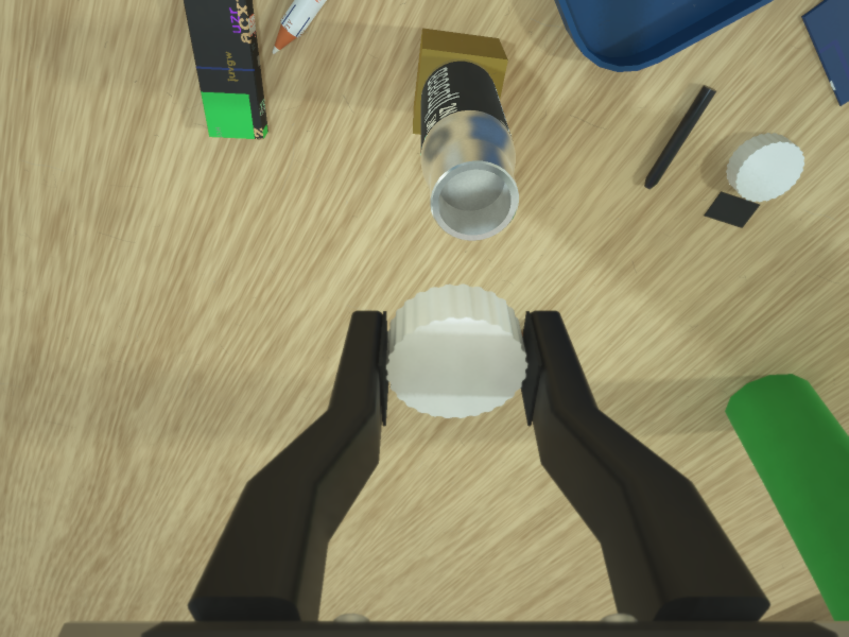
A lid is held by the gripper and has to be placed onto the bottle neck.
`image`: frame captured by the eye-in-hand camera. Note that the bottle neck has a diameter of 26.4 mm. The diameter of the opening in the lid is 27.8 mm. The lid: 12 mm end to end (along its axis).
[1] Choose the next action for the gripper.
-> Shift the lid 9.4 mm right and 12.3 mm towards the camera. Then guide it straight on.
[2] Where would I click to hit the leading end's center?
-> [453, 337]
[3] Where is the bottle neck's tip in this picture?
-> [474, 203]
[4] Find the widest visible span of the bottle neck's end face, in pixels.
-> 86
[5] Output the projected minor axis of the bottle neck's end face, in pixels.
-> 76
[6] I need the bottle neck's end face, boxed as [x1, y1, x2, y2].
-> [432, 163, 517, 240]
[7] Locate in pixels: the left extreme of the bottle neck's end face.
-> [432, 208]
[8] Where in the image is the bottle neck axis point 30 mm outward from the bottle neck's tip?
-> [483, 258]
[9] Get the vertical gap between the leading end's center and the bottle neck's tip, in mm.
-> 45.0
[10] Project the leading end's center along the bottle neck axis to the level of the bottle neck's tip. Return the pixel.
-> [447, 242]
